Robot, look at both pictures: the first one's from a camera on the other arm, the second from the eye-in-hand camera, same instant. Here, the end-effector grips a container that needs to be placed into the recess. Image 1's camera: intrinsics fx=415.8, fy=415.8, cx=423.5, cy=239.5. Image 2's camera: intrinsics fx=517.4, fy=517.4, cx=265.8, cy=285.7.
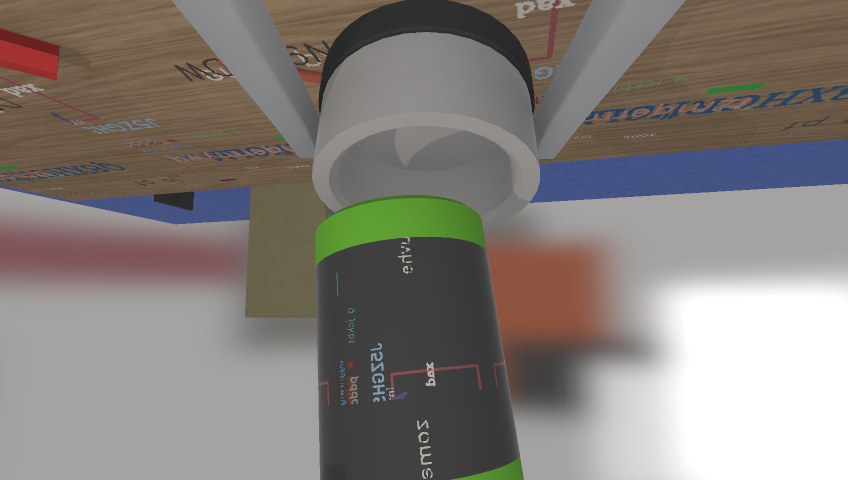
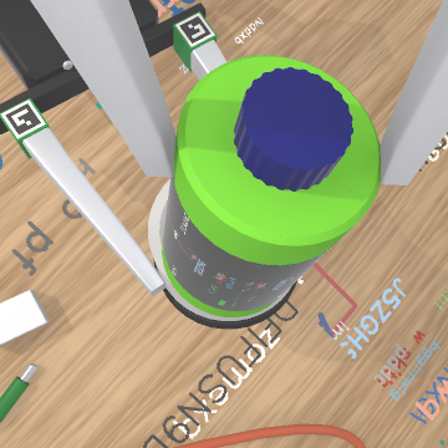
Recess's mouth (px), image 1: (425, 190)
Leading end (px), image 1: (399, 228)
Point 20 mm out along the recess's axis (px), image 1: (425, 243)
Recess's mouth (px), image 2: (229, 227)
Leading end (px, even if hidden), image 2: (229, 253)
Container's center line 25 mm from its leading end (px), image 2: (239, 233)
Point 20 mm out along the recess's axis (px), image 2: (230, 209)
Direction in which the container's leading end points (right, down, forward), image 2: [-0.23, 0.26, 0.94]
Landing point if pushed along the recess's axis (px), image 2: (228, 259)
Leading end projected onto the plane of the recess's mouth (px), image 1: (400, 208)

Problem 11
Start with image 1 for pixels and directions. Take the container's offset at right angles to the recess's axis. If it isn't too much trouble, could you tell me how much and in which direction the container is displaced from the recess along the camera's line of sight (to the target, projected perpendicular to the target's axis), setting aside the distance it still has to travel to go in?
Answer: 13.3 mm away from the camera

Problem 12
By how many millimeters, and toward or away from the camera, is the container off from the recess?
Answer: 13.3 mm away from the camera.

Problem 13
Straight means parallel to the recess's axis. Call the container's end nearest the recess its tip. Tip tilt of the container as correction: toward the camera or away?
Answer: As correction, the tip should be tilted 6° away from the camera.

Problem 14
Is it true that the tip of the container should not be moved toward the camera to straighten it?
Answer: Yes

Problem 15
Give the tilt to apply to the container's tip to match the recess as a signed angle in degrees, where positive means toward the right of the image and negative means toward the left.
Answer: +7°

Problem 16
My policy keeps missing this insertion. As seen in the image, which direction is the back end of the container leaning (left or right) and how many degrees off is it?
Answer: Right, 7 degrees

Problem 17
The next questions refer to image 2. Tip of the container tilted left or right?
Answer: Left

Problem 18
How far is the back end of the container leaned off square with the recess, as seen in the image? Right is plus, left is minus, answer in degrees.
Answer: 9°

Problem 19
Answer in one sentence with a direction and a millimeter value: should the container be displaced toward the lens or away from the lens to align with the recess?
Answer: It should be displaced 16.1 mm away from the lens.

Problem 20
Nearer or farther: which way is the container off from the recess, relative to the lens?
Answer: Nearer
